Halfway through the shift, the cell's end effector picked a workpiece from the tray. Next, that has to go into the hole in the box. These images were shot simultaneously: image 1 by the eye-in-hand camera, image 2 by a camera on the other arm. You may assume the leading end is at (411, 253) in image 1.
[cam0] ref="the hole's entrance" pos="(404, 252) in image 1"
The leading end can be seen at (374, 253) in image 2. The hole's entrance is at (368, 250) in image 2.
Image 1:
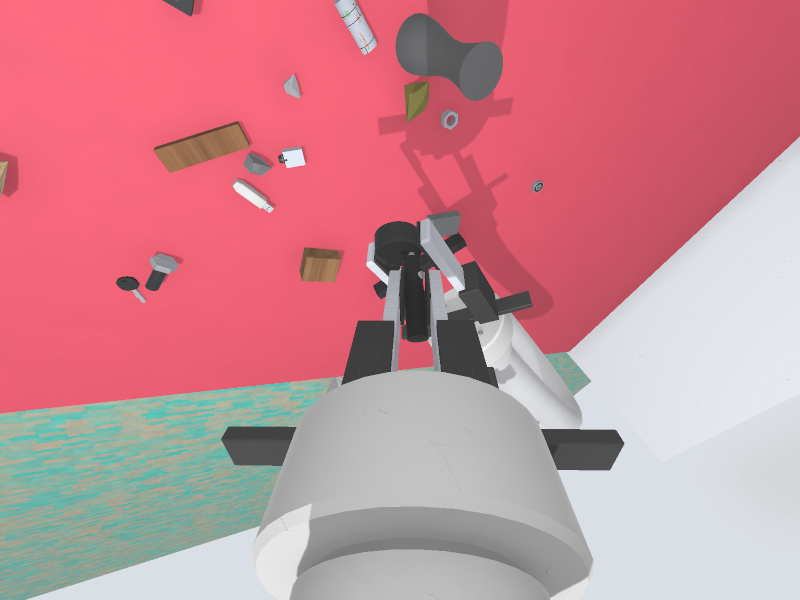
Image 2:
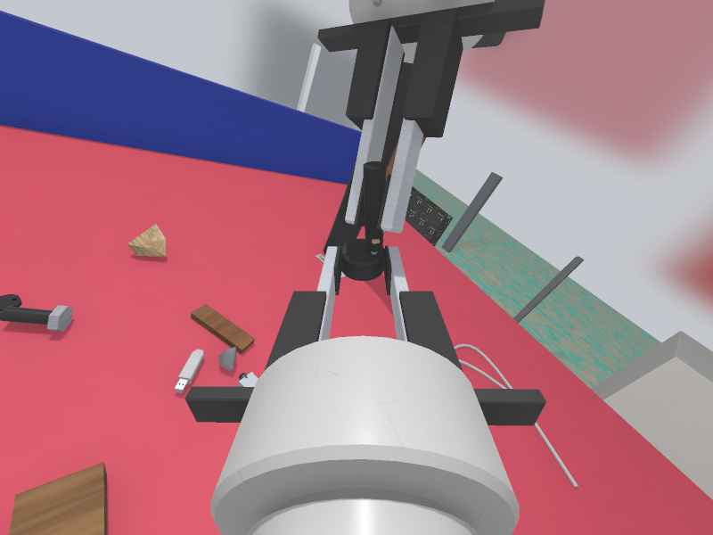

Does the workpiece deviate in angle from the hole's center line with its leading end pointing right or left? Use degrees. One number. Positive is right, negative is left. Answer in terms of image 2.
+2
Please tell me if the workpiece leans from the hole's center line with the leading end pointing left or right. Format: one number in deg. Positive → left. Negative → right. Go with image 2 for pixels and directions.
-2
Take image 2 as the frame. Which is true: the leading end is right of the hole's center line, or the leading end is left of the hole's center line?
right
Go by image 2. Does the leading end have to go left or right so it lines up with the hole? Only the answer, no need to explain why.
left
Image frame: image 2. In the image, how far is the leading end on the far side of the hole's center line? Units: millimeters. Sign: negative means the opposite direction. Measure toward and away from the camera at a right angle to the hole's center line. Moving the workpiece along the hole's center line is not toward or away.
-4
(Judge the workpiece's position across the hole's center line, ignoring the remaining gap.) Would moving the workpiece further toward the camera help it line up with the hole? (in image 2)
No
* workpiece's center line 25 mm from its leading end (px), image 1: (413, 284)
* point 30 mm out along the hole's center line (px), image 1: (408, 289)
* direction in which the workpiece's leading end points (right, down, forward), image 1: [-0.05, -0.90, 0.43]
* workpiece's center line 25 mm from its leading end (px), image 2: (374, 222)
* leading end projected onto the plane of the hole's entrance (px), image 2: (374, 253)
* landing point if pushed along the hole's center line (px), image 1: (411, 253)
